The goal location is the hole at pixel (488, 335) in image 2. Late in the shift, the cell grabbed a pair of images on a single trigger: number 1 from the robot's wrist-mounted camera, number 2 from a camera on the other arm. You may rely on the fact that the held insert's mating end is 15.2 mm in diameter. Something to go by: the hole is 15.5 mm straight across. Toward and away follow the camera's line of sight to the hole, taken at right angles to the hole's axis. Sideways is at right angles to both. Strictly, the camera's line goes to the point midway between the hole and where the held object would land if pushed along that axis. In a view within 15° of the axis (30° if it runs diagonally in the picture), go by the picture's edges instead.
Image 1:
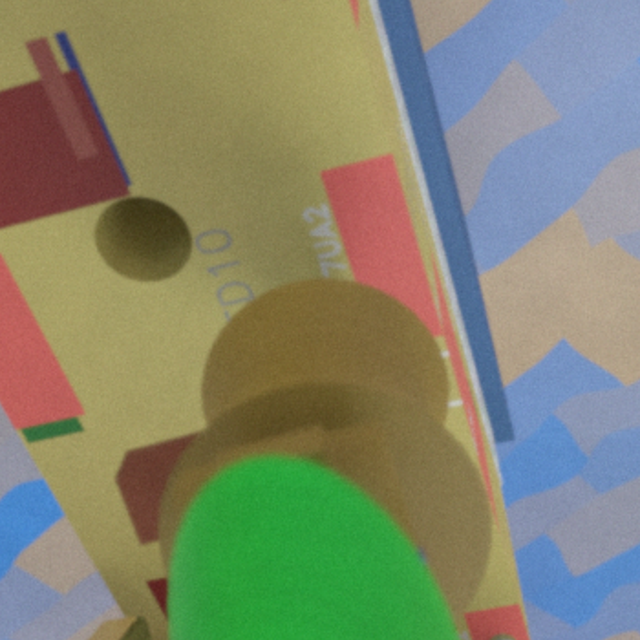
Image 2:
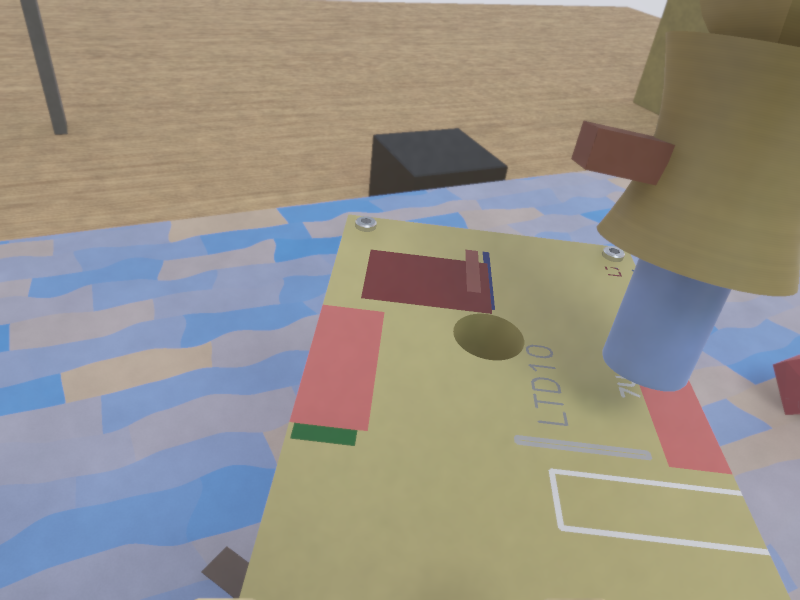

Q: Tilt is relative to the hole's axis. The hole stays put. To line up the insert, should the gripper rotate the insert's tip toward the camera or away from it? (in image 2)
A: Rotate the tip 14° away from the camera.

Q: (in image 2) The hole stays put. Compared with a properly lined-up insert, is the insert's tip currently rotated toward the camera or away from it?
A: The tip is rotated 14° toward the camera.

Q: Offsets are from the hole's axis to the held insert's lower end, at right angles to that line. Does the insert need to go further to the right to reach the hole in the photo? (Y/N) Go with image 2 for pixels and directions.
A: N

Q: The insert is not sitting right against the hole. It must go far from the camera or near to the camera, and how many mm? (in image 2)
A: Far from the camera, by 7.6 mm.

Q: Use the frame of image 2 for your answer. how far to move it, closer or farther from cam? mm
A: farther, 7.6 mm
